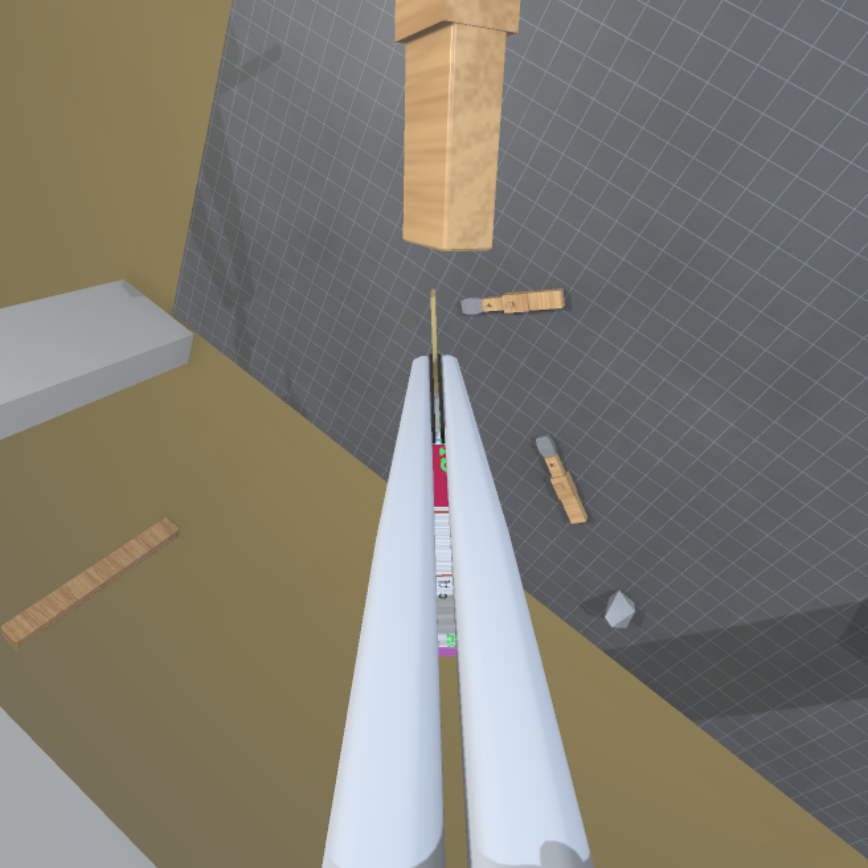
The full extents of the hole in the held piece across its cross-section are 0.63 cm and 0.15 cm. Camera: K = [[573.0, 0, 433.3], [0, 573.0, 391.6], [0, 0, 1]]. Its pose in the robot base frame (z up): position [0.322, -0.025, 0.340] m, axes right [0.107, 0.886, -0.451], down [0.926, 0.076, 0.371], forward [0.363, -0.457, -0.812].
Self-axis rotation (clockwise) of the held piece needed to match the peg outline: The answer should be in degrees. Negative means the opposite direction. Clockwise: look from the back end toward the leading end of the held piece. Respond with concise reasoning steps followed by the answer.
Across its leading end, its midline runs from (421, 246) to (468, 245)
Matched to the peg, that would run from (418, 244) to (472, 246)
So it's rolled about 28° counterclockwise
Answer: 28
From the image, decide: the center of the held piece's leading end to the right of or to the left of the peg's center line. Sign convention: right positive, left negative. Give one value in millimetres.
2.2
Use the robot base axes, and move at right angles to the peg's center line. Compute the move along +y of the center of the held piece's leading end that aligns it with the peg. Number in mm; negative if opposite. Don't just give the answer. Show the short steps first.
Move right ≈ -2.2 mm, along [0.07, 0.89, -0.45]
Move to the far side ≈ 67.9 mm, along [-0.15, -0.44, -0.89]
y: -2.2 × 0.89 + 67.9 × -0.44 = -31.8 mm
Answer: -31.8
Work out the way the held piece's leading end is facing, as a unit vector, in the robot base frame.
[0.99, -0.12, 0.08]
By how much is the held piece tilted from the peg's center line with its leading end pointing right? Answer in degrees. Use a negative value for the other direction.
-4
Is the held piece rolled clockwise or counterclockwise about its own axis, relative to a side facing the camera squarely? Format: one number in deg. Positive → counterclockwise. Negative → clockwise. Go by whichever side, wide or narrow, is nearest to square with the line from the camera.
28
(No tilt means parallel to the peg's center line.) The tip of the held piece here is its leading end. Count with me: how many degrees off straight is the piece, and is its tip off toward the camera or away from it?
10 degrees, toward the camera.
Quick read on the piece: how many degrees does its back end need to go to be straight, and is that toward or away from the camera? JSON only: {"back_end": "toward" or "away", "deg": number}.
{"back_end": "toward", "deg": 10}
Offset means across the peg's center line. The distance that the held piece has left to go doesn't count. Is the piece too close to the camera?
Yes.
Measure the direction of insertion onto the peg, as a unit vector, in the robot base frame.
[0.99, -0.13, -0.10]
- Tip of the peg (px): (433, 293)
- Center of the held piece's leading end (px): (445, 245)
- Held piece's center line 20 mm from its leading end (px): (453, 46)
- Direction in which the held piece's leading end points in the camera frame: [-0.03, 0.94, 0.35]
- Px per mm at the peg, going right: 4.1
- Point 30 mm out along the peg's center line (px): (428, 162)
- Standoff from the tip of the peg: 30.8 mm
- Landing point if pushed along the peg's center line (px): (450, 460)
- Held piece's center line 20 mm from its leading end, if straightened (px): (440, 43)
